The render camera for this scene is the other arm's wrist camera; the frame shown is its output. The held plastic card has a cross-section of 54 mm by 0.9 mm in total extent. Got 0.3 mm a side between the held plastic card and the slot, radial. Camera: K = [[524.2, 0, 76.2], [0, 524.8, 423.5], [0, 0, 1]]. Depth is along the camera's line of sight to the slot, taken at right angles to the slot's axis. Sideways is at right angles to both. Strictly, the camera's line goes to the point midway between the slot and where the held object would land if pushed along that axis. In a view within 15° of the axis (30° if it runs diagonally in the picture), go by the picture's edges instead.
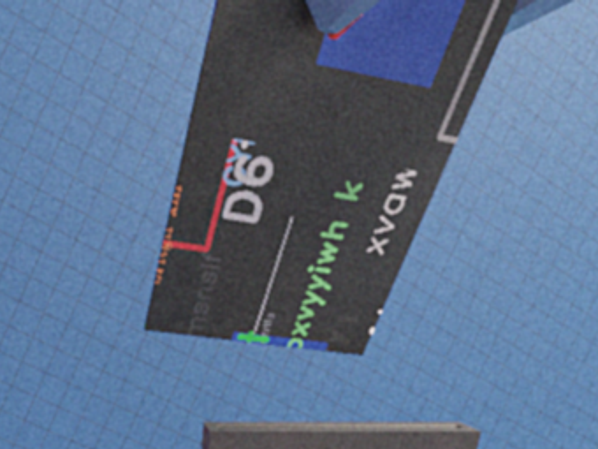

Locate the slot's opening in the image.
(338, 426)

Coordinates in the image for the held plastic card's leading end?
(256, 343)

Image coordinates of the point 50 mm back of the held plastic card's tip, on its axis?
(340, 89)

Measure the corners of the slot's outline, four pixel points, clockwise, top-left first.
(221, 425), (452, 425), (457, 427), (223, 427)

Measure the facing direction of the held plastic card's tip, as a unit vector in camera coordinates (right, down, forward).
[-0.15, 0.87, 0.47]

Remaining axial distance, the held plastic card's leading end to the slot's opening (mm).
17.8 mm

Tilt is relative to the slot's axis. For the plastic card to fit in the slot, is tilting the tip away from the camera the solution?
No

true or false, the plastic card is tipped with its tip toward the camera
false

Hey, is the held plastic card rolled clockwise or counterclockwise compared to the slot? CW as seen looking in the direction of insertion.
Counterclockwise

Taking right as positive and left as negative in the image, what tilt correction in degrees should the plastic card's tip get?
12°

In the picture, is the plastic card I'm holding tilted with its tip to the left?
Yes
